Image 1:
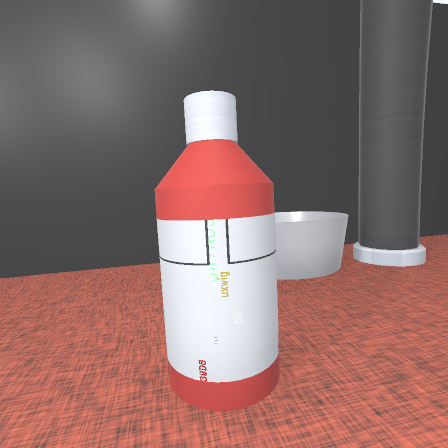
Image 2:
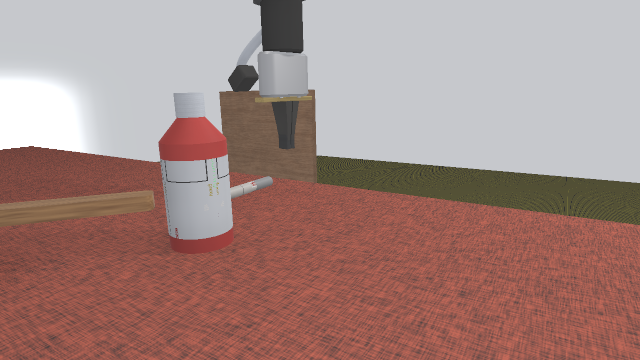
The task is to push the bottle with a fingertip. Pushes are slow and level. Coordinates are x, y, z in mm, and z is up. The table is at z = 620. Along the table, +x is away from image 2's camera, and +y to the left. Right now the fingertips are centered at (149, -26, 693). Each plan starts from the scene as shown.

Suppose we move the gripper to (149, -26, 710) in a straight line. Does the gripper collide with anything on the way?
No.

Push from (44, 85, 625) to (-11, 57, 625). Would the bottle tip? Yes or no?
No

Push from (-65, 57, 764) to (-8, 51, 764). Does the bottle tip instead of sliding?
Yes

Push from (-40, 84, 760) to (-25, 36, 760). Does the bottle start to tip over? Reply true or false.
true
